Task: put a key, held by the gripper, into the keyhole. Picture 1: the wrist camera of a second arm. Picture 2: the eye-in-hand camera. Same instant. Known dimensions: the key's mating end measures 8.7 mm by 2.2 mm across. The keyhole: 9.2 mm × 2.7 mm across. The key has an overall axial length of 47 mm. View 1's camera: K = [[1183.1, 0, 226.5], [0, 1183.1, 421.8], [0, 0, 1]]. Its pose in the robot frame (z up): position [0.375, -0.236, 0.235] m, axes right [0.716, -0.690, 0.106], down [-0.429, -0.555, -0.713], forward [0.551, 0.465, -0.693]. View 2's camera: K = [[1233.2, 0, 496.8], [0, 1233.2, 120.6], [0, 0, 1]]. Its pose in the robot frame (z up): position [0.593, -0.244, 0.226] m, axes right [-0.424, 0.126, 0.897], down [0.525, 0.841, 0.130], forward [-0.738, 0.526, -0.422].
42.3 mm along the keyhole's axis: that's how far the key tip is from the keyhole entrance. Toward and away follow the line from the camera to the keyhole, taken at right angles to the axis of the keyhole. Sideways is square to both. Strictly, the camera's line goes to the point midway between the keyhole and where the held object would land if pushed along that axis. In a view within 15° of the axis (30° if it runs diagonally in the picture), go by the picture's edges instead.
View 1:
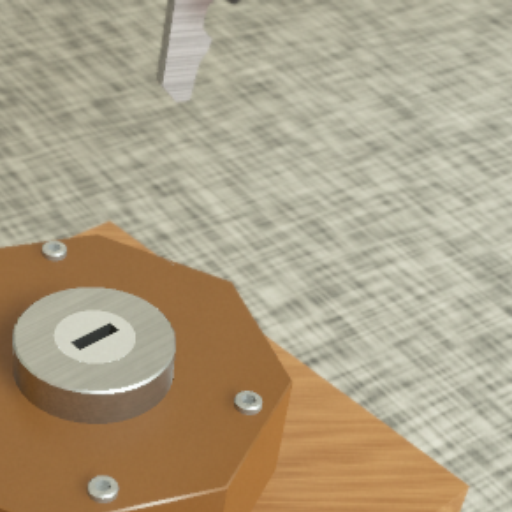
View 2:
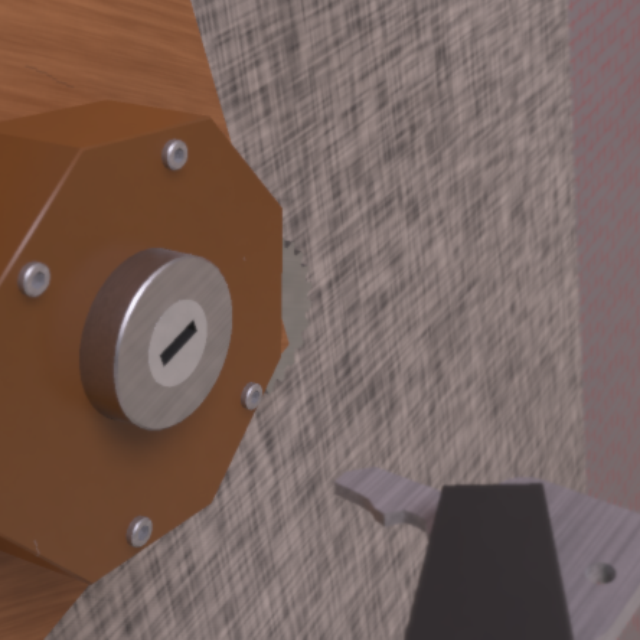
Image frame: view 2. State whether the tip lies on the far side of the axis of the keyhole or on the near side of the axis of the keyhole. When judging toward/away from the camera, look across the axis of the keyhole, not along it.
Near side

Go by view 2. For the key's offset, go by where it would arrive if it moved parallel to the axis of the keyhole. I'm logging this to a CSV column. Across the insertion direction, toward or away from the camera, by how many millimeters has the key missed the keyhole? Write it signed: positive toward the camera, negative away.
10

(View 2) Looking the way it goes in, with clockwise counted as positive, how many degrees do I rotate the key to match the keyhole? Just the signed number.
-12.8

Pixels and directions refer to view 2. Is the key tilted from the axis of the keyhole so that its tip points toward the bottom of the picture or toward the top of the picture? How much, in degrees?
3.4° up

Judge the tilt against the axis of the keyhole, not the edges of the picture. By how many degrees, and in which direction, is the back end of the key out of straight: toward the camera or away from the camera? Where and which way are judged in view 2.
3.4°, toward the camera

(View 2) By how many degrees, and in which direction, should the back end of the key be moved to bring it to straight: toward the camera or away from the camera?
3.4°, away from the camera
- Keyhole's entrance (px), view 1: [95, 336]
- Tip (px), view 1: [179, 97]
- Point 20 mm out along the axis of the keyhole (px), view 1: [98, 246]
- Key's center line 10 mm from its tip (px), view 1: [189, 39]
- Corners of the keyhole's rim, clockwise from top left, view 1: [70, 342], [109, 322], [119, 330], [79, 350]
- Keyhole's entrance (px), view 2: [178, 342]
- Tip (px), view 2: [340, 483]
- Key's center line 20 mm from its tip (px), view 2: [458, 528]
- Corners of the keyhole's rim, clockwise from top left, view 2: [193, 319], [197, 331], [163, 367], [159, 355]
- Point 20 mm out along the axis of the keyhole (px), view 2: [276, 368]
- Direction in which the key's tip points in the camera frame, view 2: [-0.86, -0.16, 0.49]
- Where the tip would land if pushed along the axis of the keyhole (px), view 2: [114, 415]
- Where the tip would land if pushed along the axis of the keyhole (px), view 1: [162, 300]
